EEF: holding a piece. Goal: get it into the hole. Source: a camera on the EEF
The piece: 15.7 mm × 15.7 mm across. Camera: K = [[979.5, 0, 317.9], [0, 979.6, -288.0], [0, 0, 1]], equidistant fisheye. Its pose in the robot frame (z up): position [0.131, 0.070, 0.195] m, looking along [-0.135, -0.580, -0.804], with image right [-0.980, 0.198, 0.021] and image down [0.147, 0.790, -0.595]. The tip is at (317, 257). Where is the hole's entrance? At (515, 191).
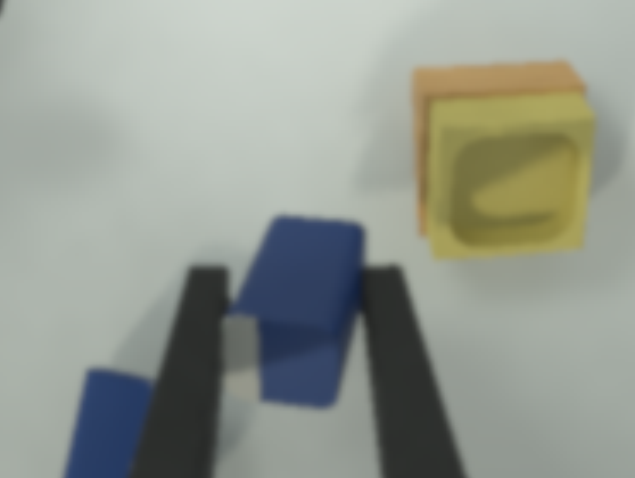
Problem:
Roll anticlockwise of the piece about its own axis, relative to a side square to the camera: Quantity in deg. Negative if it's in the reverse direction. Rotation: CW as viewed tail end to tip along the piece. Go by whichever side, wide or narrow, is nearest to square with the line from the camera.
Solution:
+14.7

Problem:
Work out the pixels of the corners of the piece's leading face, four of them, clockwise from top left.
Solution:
(268, 211), (368, 220), (366, 299), (270, 290)

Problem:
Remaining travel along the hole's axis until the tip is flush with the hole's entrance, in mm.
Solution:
6.0 mm

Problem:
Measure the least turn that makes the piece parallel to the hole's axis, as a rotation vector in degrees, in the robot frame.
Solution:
[0, -9, 7]

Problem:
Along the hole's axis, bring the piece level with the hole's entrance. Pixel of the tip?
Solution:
(316, 238)

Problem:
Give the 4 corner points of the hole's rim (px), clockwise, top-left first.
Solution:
(453, 138), (582, 129), (572, 240), (447, 250)

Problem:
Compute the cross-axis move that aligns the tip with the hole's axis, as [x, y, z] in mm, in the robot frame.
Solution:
[-32.9, 0.1, 4.5]

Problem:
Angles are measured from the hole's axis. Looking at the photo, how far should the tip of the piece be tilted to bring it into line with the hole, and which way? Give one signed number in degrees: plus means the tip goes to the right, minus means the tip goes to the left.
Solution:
-11.6°

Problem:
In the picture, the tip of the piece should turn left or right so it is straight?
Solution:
left

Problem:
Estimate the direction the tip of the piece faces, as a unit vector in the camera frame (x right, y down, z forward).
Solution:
[0.18, -0.03, 0.98]

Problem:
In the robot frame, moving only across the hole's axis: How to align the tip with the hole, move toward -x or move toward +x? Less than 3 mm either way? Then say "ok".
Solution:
-x

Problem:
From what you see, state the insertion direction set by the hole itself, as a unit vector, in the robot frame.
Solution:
[-0.11, -0.58, -0.80]

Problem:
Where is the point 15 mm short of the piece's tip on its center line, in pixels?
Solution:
(299, 310)

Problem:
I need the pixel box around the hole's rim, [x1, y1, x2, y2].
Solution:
[447, 129, 582, 250]

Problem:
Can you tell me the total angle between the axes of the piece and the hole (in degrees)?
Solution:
11.6
